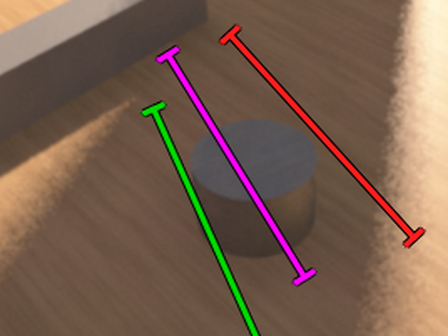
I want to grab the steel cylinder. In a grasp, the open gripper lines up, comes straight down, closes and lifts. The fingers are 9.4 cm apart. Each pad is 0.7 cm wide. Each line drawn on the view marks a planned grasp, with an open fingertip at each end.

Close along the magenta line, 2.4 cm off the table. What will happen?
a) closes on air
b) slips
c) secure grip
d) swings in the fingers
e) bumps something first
a
